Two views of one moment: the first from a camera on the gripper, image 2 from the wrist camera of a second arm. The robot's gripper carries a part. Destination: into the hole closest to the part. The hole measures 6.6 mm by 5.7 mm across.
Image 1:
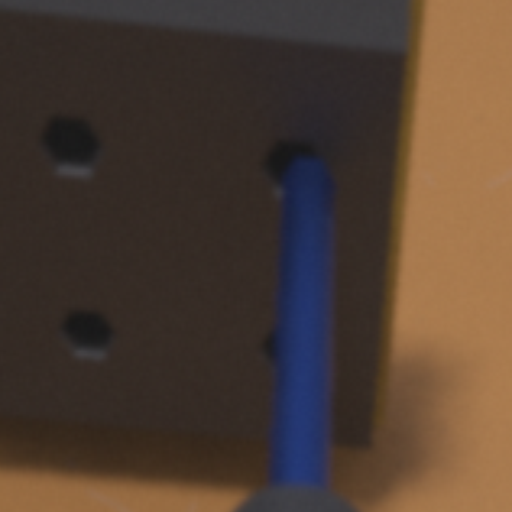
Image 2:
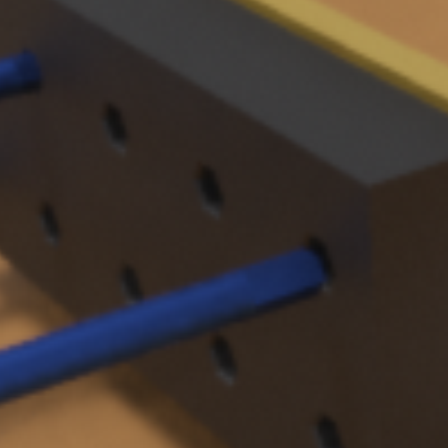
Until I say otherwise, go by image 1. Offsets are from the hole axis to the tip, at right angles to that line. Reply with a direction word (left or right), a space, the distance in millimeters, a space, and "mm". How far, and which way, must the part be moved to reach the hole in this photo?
left 2 mm

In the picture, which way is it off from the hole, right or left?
right

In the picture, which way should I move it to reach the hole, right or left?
left

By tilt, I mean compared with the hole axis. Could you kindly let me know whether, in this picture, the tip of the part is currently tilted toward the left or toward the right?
The tip is tilted toward the left.

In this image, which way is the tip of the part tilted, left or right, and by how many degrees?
Left, 2 degrees

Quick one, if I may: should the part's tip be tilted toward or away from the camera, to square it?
Toward
